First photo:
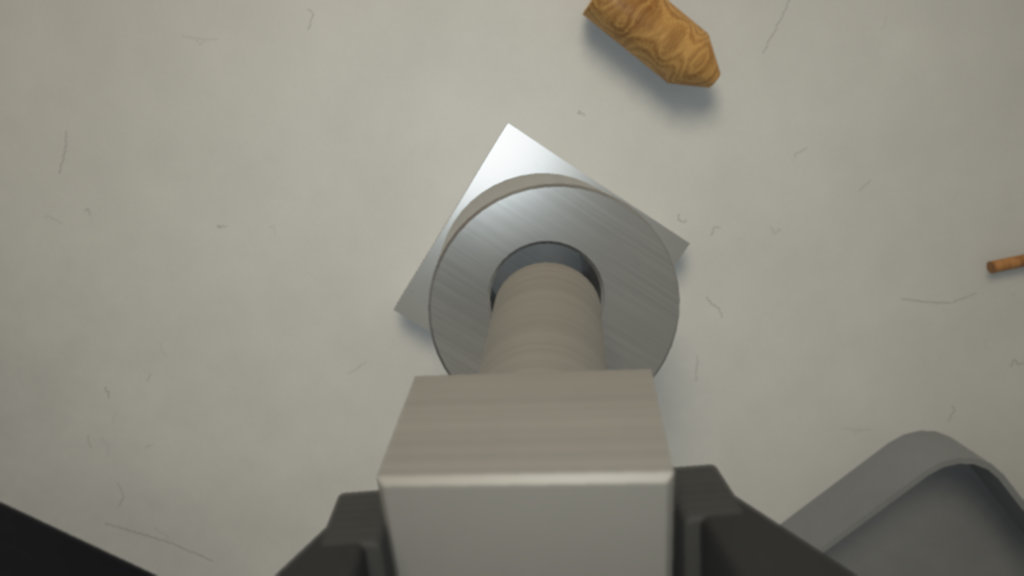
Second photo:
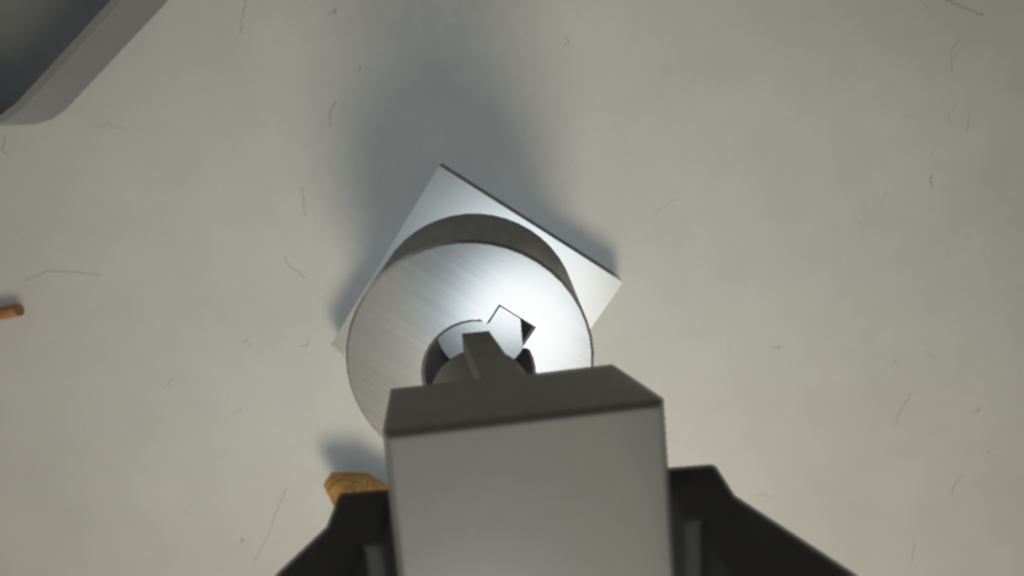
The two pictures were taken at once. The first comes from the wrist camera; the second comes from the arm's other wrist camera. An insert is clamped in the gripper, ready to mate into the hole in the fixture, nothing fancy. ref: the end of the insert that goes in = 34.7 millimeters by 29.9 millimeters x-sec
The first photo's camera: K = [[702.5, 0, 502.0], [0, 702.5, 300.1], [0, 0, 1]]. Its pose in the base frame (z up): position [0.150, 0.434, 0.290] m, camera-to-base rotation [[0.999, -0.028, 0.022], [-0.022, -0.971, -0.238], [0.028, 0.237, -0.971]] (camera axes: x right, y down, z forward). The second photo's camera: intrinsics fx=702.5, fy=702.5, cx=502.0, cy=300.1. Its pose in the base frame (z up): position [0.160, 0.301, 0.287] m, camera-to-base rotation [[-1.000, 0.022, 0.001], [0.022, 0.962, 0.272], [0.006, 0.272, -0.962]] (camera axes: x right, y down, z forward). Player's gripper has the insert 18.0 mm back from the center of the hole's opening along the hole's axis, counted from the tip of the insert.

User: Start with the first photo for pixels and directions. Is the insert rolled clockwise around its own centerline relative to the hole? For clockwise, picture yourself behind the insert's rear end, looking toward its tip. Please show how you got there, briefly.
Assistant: Across its tip, its midline runs from (494, 314) to (600, 310)
Matched to the hole, that would run from (502, 285) to (590, 339)
So it's rolled about 37° anticlockwise
=> No

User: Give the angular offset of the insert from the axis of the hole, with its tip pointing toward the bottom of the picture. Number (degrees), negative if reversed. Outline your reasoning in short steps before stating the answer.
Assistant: Tip at (547, 312)
50 mm back along its center line: (541, 411)
If it were straight, that would be at (568, 372)
The difference has a component of 40.1 px toward the bottom of the picture
At about 4.43 px/mm, that's 40.1 / 4.43 = 9.1 mm
Its rear end leans asin(9.1 / 50) = 10° that way, so its tip points toward the top of the picture
=> -10

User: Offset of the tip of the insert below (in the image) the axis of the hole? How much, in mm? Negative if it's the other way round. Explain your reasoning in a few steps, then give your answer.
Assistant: Tip at (547, 312), hole at (546, 299)
Gap along the axis ≈ 18.0 mm
Pushed straight in, it lands at (541, 297)
Its miss has a component of 2.1 px toward the top of the picture
Scale that way ≈ 3.19 px/mm
Offset = 2.1 / 3.19 = 0.7 mm
=> -0.7

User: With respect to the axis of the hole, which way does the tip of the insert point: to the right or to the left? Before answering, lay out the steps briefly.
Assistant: Tip at (547, 312)
50 mm back along its center line: (541, 411)
If it were straight, that would be at (568, 372)
The difference has a component of 25.8 px to the left
At about 4.69 px/mm, that's 25.8 / 4.69 = 5.5 mm
Its rear end leans asin(5.5 / 50) = 6° that way, so its tip points to the right
=> Right
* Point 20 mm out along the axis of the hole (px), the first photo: (552, 316)
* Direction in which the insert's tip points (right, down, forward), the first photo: [0.08, -0.41, 0.91]
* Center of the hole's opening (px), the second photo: (478, 374)
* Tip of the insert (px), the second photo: (481, 399)
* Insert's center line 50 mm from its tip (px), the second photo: (501, 452)
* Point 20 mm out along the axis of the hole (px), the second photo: (476, 400)
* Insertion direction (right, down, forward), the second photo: [-0.01, -0.27, 0.96]
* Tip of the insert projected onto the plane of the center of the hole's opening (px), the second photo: (482, 376)

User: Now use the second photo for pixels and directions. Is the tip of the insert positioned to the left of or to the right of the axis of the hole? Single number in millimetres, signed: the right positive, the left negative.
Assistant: 1.3
